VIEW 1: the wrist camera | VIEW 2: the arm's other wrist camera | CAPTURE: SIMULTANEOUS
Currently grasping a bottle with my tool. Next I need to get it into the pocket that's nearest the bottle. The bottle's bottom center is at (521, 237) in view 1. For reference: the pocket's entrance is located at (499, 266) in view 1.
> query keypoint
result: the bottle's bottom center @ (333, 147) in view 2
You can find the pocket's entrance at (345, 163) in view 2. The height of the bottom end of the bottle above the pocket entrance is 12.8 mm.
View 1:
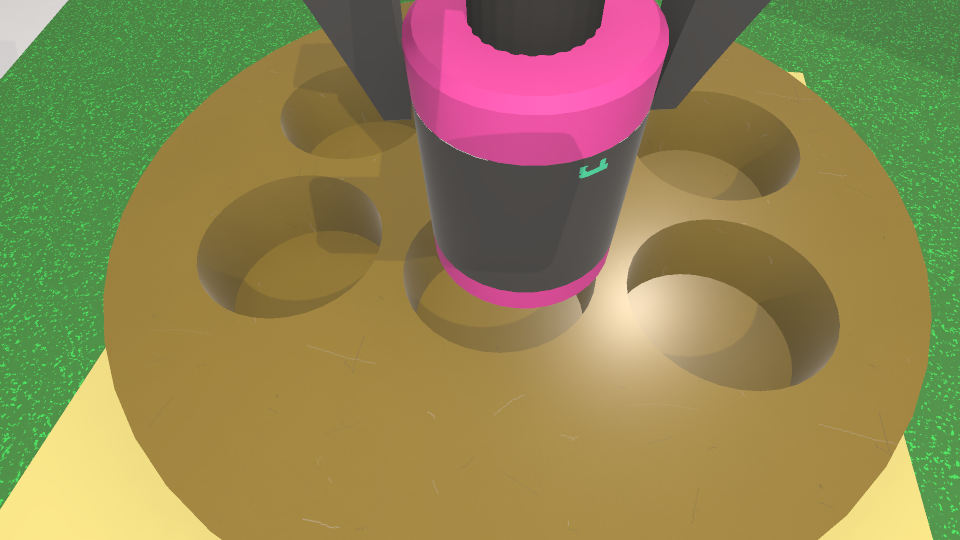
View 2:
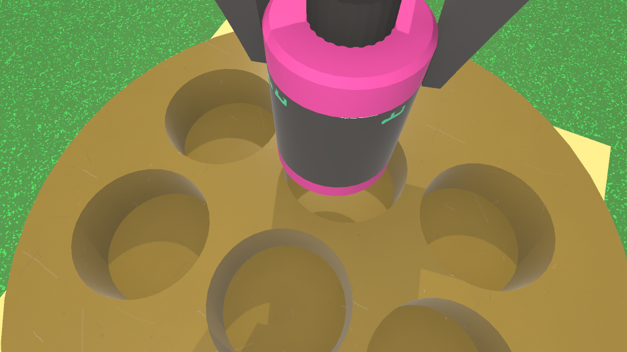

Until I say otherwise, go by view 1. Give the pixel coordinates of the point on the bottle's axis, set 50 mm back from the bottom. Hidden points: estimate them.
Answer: (529, 86)
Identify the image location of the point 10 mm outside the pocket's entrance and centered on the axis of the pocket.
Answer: (499, 245)
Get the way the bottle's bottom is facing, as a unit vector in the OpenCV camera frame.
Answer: [0.03, 0.55, 0.83]
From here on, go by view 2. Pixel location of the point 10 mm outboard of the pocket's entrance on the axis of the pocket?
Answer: (347, 153)
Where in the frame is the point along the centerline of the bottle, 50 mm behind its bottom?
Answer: (345, 59)
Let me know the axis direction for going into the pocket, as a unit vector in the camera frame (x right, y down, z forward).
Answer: [-0.01, 0.43, 0.90]
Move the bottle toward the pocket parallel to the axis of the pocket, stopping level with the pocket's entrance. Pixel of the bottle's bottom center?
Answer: (332, 161)
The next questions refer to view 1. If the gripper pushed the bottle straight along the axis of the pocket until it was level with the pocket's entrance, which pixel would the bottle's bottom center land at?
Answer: (520, 264)
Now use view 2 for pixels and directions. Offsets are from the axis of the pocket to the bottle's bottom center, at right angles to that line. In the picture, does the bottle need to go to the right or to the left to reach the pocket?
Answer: It needs to go to the right.
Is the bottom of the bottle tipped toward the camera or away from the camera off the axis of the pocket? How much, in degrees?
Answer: toward, 2.6 deg
